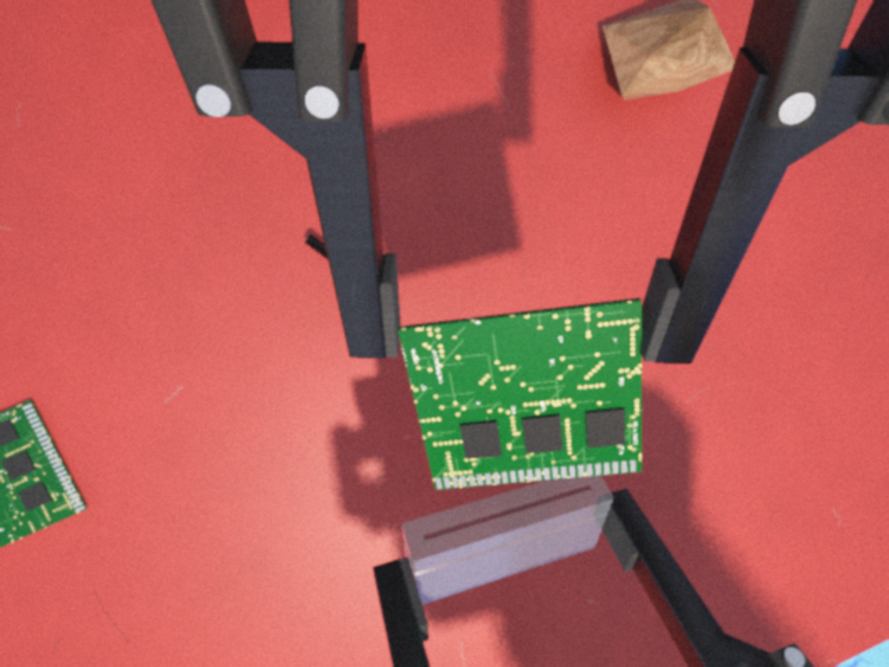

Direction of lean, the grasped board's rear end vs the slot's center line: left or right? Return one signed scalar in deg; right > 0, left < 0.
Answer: -12.5
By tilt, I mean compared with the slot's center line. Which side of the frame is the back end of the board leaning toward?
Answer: Left
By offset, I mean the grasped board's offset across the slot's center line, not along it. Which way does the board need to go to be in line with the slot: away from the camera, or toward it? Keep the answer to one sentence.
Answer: It needs to go away from the camera.
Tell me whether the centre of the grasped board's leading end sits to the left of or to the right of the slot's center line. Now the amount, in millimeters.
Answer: right, 5 mm
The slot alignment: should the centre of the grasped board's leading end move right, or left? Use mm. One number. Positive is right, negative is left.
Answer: -5
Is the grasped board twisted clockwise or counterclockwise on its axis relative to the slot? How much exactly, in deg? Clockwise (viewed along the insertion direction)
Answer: clockwise, 19.5°
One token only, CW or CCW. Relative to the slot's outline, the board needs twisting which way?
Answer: CCW
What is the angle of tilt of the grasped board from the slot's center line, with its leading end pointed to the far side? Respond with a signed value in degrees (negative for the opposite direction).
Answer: -11.7
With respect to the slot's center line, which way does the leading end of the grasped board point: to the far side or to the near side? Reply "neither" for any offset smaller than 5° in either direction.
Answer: near side
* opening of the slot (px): (509, 510)
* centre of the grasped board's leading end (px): (536, 479)
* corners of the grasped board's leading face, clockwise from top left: (437, 485), (637, 467), (639, 472), (437, 490)
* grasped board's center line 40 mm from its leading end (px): (519, 339)
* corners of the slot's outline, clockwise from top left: (423, 533), (588, 483), (591, 489), (425, 540)
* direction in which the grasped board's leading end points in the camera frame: [0.16, 0.84, 0.51]
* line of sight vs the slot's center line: 29.2°
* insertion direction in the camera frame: [0.00, 0.70, 0.71]
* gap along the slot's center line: 26 mm
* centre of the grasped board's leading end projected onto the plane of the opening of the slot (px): (526, 530)
